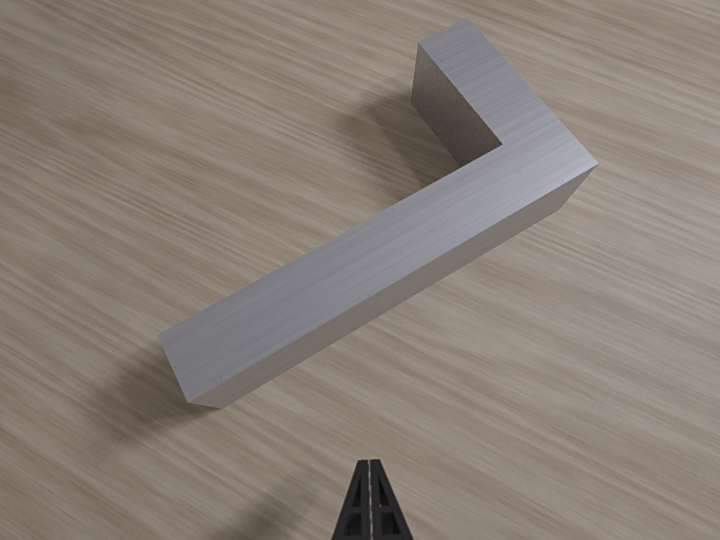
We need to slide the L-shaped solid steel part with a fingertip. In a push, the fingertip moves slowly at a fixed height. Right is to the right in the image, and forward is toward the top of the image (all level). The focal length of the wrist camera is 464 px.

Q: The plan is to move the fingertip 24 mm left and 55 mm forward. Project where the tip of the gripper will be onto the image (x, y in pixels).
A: [292, 286]

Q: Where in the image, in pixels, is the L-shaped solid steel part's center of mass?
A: [412, 218]

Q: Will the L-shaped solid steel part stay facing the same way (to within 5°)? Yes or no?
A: No

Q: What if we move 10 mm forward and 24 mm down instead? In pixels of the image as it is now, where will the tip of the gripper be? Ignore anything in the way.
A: [369, 435]
